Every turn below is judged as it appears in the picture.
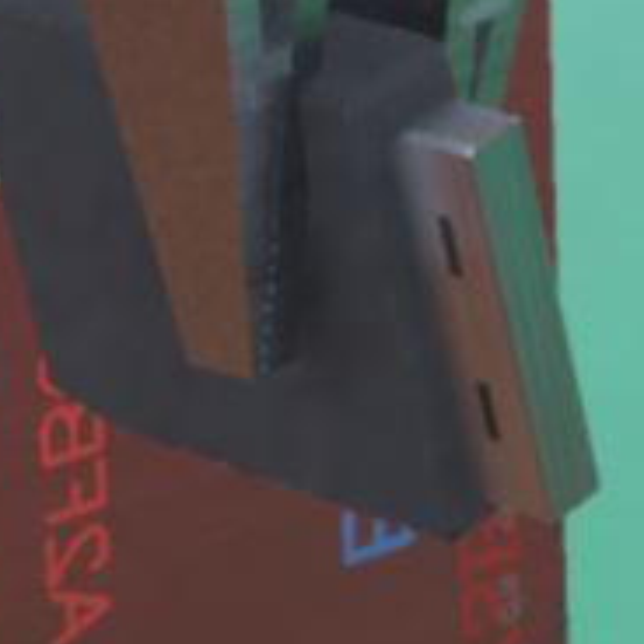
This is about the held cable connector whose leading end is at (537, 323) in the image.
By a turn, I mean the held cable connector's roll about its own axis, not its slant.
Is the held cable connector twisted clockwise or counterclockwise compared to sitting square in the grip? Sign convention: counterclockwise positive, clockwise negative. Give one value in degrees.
15
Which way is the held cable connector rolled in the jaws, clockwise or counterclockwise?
Counterclockwise
